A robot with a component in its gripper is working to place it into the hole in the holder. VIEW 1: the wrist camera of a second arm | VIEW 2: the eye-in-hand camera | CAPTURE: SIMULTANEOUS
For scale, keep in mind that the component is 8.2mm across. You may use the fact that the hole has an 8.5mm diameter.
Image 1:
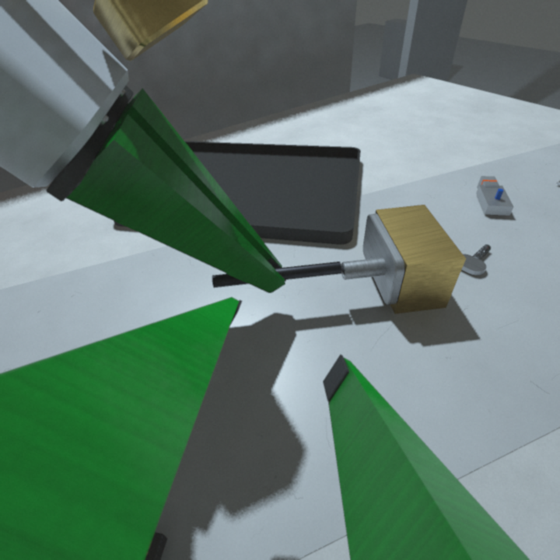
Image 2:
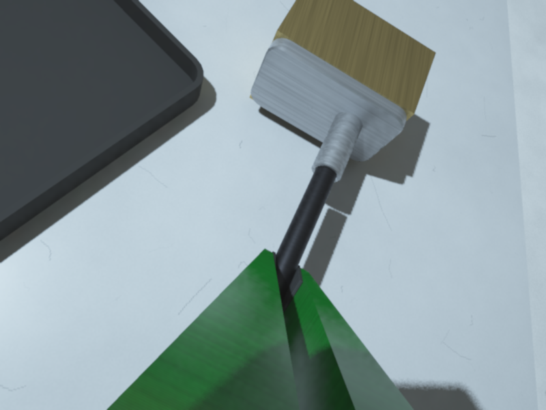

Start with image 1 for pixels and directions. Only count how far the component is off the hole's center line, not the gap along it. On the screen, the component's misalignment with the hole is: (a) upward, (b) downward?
(a) upward
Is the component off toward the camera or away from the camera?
toward the camera
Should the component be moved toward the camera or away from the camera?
away from the camera
